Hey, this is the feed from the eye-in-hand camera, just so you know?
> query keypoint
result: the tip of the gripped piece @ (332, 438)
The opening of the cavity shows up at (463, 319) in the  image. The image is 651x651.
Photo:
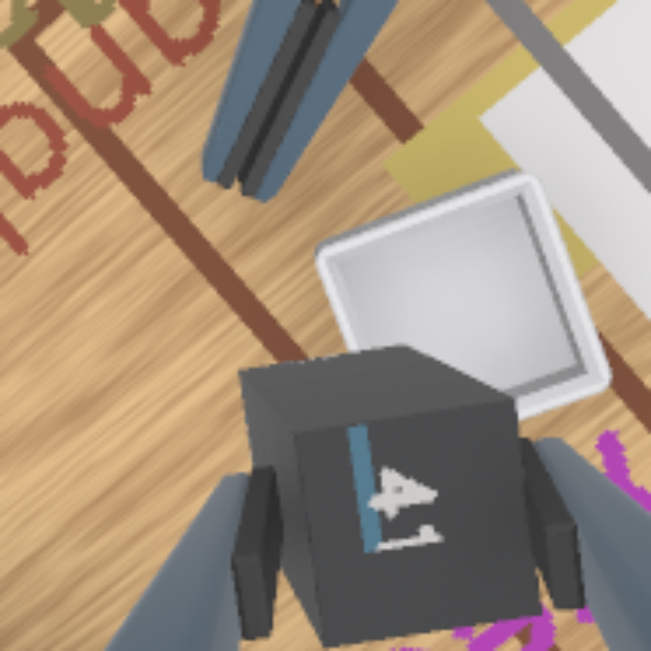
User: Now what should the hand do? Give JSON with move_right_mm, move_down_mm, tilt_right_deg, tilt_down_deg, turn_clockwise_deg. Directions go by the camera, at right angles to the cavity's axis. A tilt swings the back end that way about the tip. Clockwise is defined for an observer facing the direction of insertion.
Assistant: {"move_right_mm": 18.2, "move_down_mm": -7.4, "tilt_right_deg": -8, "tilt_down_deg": 3, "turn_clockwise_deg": -13}
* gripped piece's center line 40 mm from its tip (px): (419, 524)
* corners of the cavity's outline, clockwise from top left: (337, 264), (524, 194), (590, 375), (404, 440)
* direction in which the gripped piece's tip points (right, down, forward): [-0.01, -0.10, 0.99]

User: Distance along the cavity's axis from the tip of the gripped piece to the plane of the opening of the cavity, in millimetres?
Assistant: Hard to tell from nearly end-on: probably 38 to 59 mm. A look from the side would help.
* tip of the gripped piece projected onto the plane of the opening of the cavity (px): (321, 372)
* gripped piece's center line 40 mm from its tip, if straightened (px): (350, 547)
